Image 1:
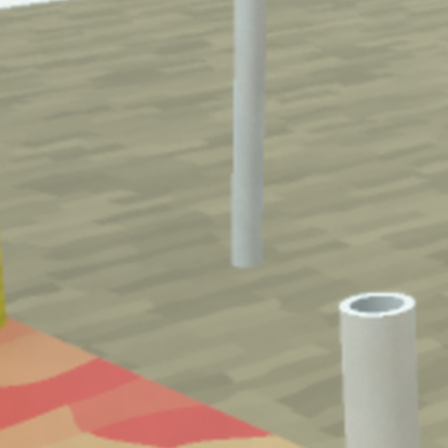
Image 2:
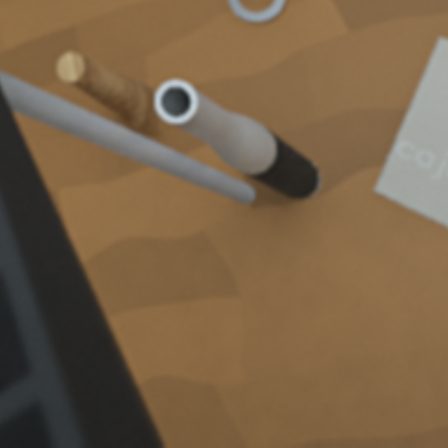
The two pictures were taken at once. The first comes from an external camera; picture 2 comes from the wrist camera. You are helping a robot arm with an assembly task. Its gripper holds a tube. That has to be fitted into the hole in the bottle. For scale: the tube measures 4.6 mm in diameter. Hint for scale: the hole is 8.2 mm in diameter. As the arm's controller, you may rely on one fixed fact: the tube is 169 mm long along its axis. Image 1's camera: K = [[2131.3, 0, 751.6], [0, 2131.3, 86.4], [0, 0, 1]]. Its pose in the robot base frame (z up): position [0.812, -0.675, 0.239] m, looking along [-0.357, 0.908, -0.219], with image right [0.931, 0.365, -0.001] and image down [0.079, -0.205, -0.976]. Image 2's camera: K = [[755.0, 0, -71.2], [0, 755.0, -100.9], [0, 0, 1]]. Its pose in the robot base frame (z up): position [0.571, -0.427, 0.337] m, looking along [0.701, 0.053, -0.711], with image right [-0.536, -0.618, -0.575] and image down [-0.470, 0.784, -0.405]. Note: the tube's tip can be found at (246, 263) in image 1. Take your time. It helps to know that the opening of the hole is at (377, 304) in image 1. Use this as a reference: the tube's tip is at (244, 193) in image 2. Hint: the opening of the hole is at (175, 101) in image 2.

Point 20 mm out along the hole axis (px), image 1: (371, 173)
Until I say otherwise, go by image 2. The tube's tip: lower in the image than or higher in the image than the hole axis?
Lower
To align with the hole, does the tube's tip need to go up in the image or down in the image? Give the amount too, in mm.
Up, 12 mm
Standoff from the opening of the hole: 2 mm
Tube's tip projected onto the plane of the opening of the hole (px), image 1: (247, 273)
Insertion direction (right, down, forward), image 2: [0.58, 0.40, 0.71]
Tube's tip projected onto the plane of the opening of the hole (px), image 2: (246, 194)
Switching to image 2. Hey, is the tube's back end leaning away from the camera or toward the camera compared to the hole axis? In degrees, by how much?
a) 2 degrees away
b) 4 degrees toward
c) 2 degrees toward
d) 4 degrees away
d
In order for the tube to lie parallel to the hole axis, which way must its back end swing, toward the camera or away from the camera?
Toward
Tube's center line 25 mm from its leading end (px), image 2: (204, 176)
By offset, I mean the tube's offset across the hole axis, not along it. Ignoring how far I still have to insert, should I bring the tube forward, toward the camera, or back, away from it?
I should bring it back.
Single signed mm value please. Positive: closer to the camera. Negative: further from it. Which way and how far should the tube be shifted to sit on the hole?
-25
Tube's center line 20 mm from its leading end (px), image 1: (248, 137)
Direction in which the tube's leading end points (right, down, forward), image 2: [0.62, 0.41, 0.67]
